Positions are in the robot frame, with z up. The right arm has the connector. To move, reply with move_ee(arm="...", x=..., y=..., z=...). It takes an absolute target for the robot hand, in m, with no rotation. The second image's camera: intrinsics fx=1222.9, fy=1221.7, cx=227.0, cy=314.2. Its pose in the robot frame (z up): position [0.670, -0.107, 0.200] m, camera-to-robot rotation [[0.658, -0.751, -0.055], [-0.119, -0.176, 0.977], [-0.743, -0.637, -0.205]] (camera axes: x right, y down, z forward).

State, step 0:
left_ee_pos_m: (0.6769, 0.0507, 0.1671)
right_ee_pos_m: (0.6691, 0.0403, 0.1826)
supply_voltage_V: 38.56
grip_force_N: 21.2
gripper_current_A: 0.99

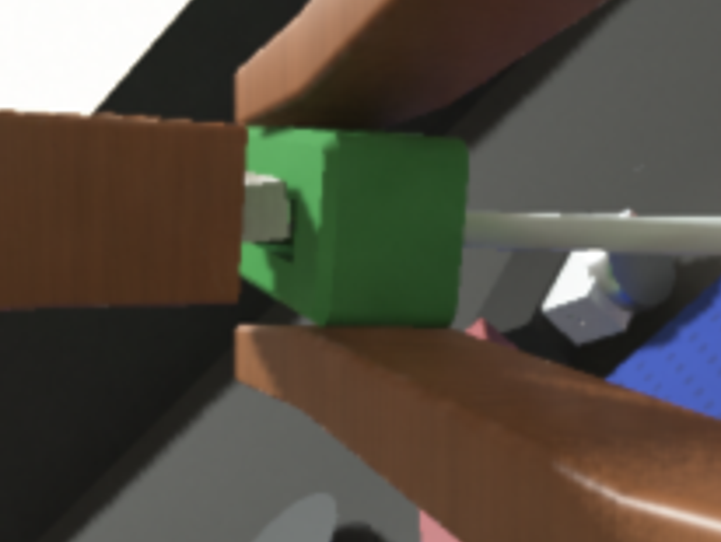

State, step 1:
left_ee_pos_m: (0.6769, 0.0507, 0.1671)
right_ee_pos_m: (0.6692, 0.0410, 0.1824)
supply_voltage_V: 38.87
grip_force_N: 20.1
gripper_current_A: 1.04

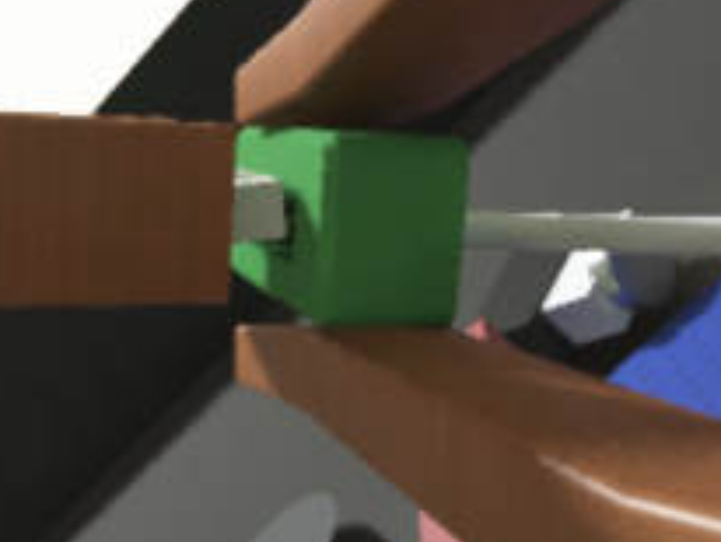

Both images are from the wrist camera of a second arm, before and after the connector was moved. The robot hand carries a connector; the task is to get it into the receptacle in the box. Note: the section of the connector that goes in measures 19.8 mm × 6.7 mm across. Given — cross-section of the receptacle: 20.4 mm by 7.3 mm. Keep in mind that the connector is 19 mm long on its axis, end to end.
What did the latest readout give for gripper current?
1.04 A
